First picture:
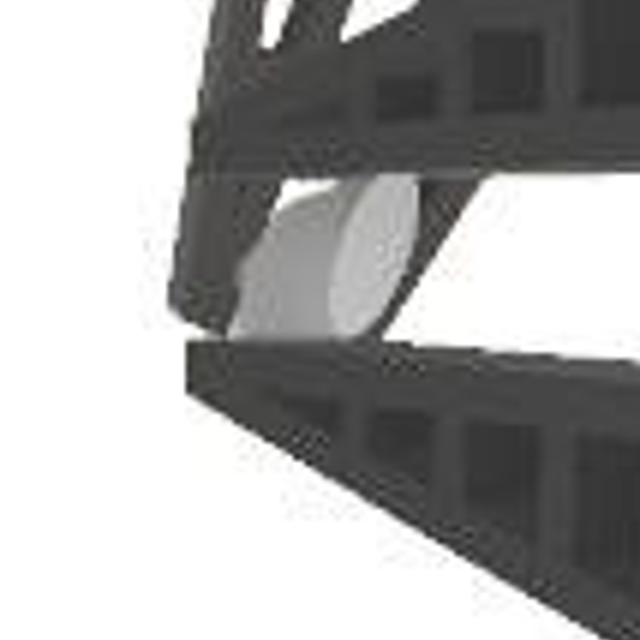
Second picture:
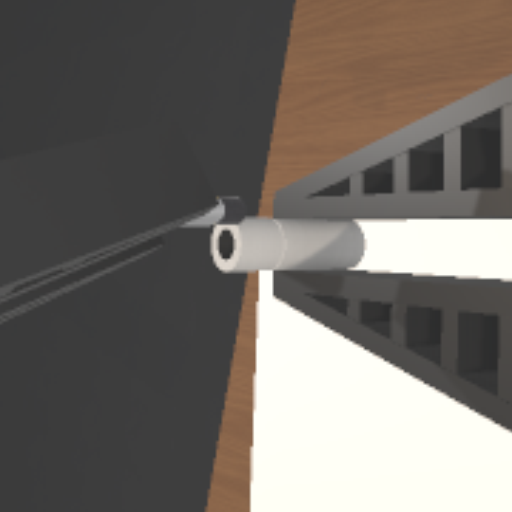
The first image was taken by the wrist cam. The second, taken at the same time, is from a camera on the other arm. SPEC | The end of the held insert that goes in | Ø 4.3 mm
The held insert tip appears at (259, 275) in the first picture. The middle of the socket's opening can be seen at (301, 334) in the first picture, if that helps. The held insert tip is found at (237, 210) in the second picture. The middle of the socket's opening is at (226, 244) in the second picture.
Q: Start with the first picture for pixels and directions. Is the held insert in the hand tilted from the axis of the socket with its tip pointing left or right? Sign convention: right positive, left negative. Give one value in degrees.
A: -1.0
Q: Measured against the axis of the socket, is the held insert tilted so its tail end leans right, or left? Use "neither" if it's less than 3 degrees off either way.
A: neither
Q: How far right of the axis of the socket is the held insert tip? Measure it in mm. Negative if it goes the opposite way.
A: -3.7
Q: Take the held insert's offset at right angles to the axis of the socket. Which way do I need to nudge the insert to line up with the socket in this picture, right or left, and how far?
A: Right, 3.7 mm
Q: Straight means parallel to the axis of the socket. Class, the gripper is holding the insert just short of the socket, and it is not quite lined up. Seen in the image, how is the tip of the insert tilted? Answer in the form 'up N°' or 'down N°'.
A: down 2.1°
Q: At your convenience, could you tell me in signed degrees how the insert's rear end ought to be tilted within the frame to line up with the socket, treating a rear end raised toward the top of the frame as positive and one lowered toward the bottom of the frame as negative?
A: -2.1°
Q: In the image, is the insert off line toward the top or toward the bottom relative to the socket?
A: Toward the top
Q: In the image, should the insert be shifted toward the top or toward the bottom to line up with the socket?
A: Toward the bottom
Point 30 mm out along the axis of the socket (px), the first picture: (391, 340)
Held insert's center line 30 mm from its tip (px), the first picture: (349, 255)
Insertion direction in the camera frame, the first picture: [-0.16, 0.06, 0.98]
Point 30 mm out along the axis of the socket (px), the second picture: (46, 243)
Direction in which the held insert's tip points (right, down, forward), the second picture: [0.79, 0.02, 0.61]
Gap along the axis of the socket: 0.2 mm
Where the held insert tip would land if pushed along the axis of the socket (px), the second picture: (238, 210)
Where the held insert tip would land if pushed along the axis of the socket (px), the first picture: (258, 275)
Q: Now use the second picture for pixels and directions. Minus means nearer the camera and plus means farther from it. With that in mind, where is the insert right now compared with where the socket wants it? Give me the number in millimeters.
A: -3.4 mm
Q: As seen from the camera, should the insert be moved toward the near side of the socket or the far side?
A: far
